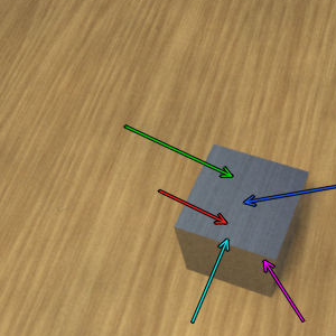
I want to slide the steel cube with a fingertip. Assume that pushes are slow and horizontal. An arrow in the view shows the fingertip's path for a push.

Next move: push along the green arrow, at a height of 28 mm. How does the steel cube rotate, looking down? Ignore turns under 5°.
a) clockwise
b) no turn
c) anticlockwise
a
